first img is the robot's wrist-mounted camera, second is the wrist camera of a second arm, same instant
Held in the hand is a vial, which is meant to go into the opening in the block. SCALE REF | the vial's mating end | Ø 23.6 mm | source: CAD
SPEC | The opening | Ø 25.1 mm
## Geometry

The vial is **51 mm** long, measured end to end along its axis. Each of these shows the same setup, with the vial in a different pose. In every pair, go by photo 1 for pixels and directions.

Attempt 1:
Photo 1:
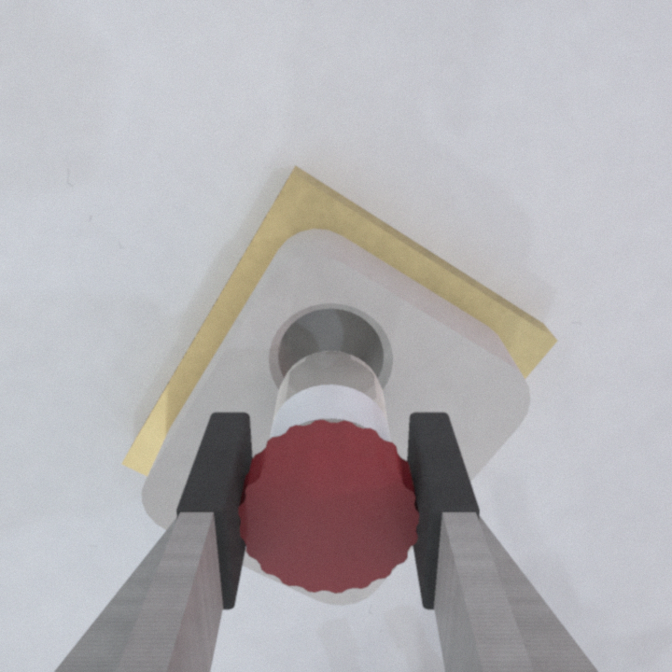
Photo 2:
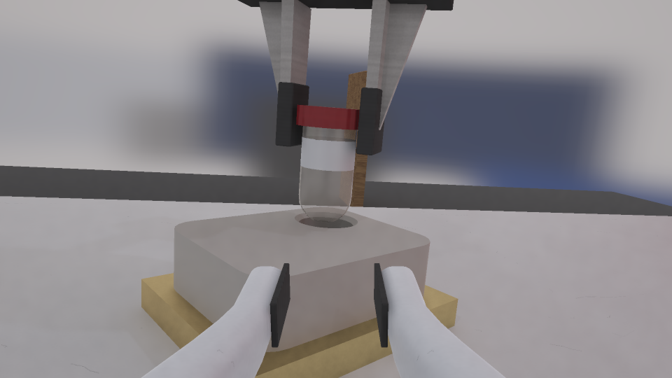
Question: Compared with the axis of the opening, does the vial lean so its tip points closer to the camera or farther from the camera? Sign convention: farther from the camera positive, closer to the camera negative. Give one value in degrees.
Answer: 0
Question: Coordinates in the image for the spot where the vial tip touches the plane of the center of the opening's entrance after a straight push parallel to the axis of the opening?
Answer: x=331, y=379

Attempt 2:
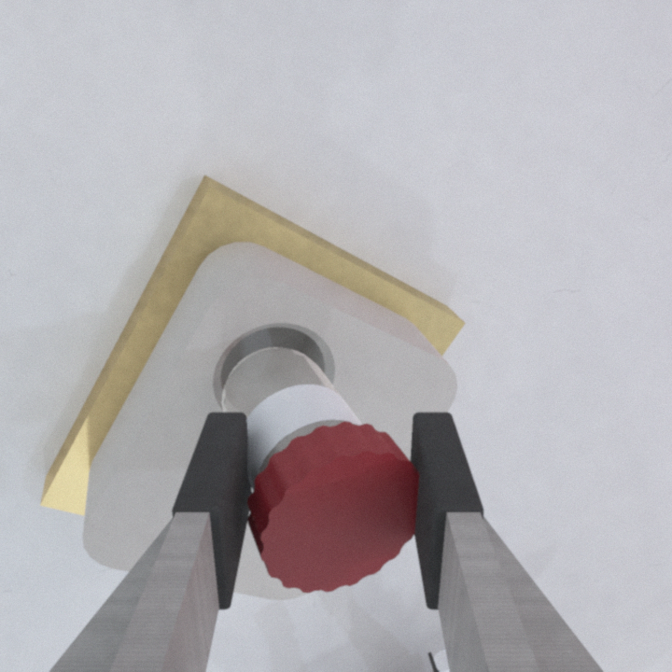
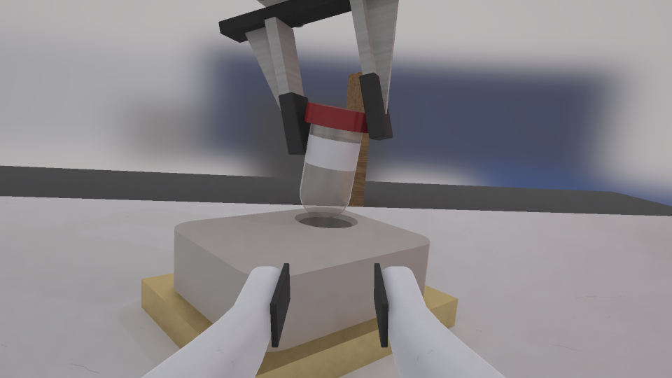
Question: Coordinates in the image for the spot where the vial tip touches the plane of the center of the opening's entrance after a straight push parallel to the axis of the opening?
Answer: x=262, y=374
